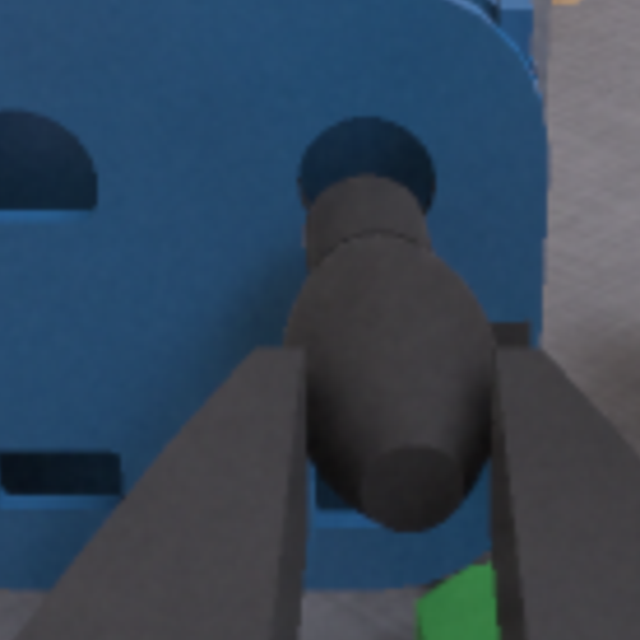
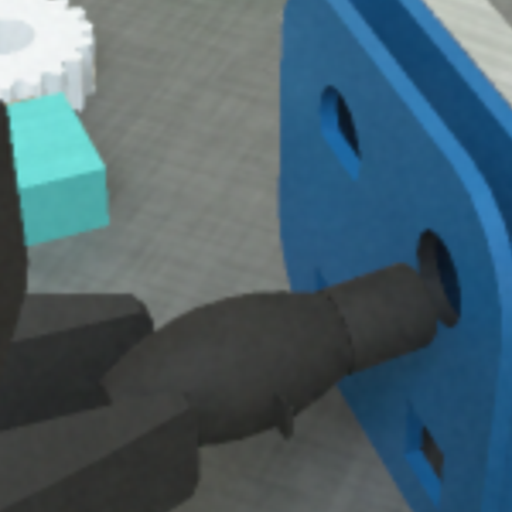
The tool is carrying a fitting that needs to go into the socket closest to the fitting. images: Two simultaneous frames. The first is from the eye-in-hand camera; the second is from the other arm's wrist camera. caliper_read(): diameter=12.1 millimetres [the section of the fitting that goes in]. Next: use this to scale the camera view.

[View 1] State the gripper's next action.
Tilt the fitting's tail end 6 deg left, pivoting on its tip. Shift the fitting 3.7 mm toward the camera. Then push it straight in.
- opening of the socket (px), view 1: [366, 182]
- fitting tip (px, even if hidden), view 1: [364, 230]
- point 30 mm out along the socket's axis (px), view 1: [360, 326]
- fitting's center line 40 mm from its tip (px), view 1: [405, 452]
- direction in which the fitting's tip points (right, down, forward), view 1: [-0.10, -0.49, 0.87]
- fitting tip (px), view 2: [414, 303]
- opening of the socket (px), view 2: [438, 278]
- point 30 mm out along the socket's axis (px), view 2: [230, 333]
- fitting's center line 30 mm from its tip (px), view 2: [215, 374]
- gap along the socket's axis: 3.2 mm
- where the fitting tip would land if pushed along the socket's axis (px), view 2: [436, 297]
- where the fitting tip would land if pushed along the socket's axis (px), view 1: [365, 216]
